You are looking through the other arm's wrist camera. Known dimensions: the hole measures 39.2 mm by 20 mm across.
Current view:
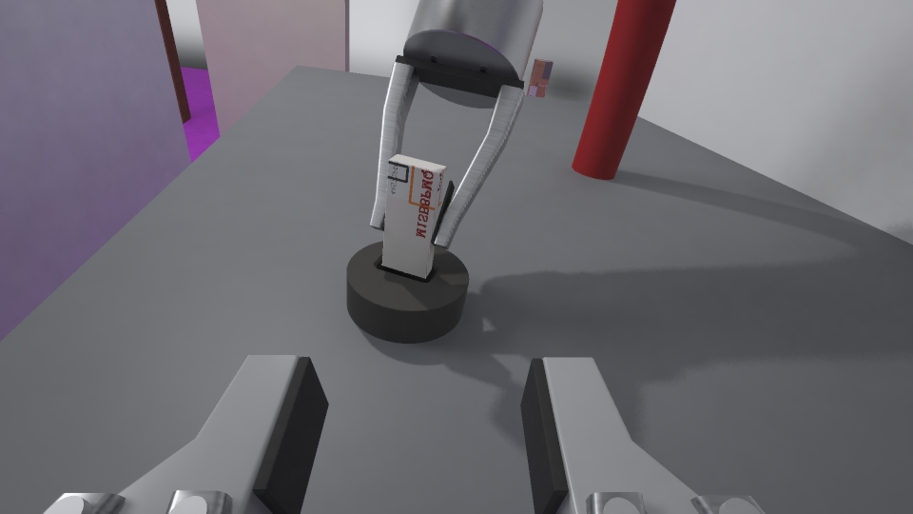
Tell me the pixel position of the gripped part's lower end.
(406, 267)
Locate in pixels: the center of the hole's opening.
(406, 266)
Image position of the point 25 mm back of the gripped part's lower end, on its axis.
(410, 236)
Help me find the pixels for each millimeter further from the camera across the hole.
0.8
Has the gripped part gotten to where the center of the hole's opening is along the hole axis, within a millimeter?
yes
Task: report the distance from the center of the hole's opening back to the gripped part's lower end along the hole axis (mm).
0.3
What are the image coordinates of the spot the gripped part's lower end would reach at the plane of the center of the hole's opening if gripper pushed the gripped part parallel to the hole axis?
(406, 267)
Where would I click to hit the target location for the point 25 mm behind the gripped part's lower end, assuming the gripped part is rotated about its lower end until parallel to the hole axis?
(409, 236)
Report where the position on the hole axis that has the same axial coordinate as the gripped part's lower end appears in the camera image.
(406, 266)
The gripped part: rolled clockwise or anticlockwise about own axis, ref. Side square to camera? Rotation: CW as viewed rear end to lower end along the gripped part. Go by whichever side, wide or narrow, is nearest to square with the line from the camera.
clockwise
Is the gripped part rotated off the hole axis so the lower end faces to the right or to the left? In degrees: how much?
0°
